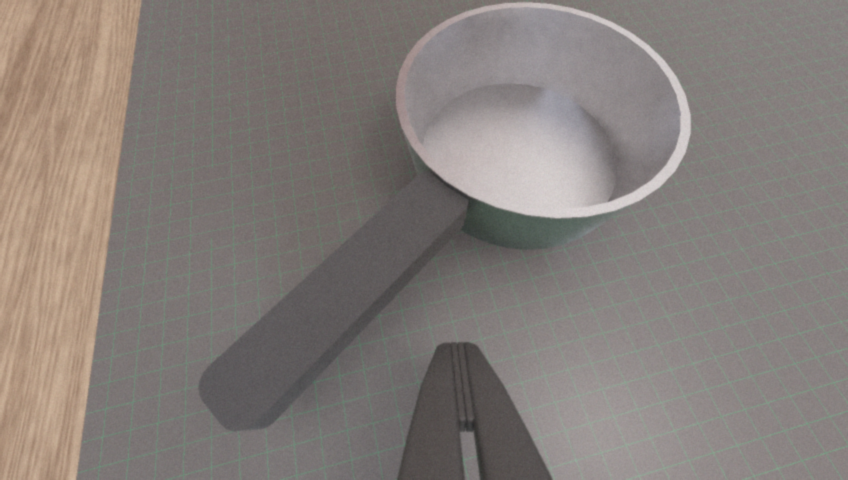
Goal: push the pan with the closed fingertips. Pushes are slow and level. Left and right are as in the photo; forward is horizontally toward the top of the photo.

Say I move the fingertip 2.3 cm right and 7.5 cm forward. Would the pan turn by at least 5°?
No.
